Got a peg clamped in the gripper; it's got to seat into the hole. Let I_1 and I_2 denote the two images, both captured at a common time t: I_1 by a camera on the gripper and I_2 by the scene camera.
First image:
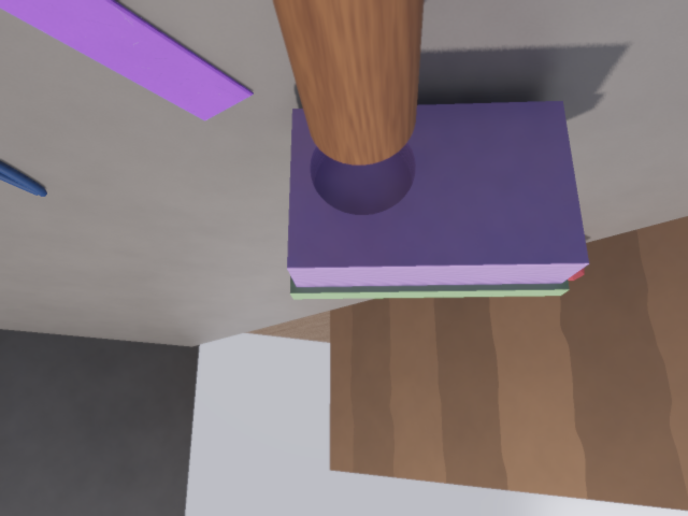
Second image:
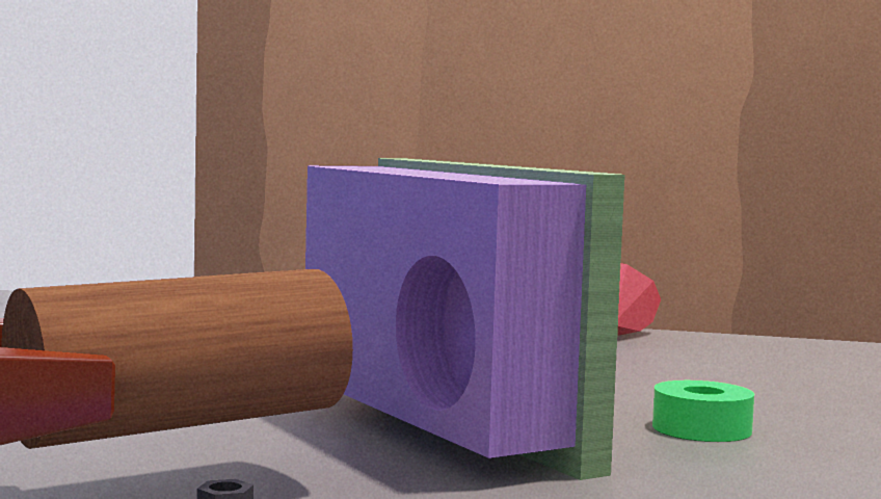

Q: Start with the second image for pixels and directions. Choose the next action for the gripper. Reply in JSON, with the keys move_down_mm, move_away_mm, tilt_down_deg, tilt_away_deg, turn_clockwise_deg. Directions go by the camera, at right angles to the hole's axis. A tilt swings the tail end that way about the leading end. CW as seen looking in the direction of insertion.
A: {"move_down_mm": 0.4, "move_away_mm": 0.1, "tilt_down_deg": -2, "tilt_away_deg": 3, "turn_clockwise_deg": 0}

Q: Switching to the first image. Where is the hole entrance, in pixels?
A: [362, 166]

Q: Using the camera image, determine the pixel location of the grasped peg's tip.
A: [361, 117]

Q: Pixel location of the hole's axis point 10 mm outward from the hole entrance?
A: [362, 151]

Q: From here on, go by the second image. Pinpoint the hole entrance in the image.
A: [433, 332]

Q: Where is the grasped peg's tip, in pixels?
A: [317, 338]

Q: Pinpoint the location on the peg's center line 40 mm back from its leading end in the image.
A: [139, 356]

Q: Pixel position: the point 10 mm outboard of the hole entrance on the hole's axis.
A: [395, 335]

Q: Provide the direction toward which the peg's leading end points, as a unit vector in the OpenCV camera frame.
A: [0.83, -0.05, 0.56]

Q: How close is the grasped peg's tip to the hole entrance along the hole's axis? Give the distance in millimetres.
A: 29 mm

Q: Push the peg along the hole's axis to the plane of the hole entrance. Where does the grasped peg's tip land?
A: [433, 330]

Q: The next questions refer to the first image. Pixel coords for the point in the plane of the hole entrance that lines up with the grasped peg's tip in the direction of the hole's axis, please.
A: [362, 167]
